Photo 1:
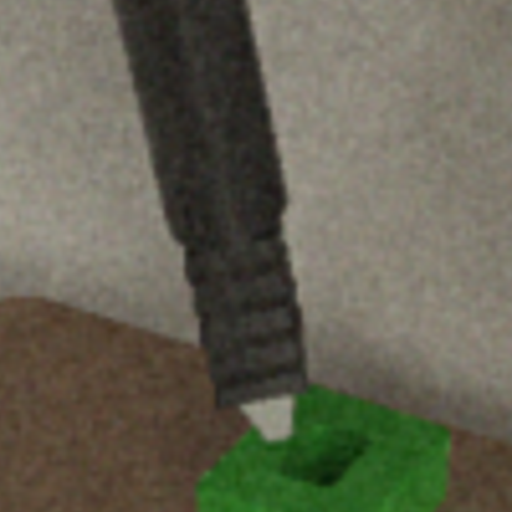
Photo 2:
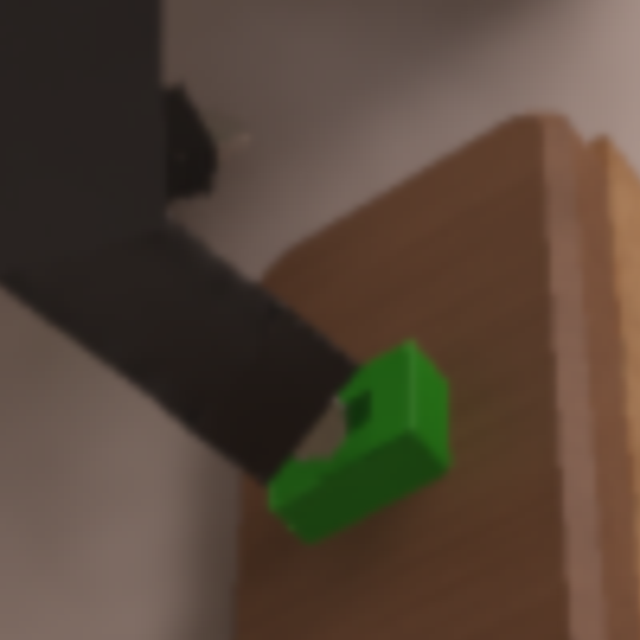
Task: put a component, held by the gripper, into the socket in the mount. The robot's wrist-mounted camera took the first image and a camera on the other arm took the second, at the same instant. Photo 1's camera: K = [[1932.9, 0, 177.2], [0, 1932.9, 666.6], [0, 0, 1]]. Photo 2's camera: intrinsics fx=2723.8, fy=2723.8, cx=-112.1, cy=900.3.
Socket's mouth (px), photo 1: (324, 454)
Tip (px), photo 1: (277, 429)
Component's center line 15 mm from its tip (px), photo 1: (232, 230)
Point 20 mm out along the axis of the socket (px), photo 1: (328, 196)
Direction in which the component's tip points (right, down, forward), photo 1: [0.23, 0.80, 0.56]
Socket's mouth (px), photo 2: (339, 422)
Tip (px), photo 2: (333, 442)
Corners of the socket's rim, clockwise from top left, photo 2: (307, 422), (371, 387), (371, 421), (306, 456)
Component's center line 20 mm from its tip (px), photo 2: (191, 332)
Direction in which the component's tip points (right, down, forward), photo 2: [0.68, 0.34, 0.65]
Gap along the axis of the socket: 0.9 mm
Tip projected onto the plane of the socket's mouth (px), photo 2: (339, 449)
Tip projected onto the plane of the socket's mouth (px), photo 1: (277, 440)

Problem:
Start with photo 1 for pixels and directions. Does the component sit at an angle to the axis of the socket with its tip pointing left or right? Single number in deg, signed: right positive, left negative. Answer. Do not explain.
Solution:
11

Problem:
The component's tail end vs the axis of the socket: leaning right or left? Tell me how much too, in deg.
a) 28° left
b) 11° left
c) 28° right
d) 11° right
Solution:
b

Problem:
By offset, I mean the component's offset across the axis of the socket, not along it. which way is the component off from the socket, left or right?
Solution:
left

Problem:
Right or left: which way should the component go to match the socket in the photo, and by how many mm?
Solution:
Right, 3.3 mm

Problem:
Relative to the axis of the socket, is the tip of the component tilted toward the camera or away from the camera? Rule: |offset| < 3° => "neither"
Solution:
Toward

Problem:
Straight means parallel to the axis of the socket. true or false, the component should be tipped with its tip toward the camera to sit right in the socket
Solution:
false

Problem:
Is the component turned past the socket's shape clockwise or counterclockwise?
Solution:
counterclockwise

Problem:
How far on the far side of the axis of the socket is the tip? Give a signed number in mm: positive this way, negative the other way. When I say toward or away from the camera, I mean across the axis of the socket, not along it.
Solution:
1.7
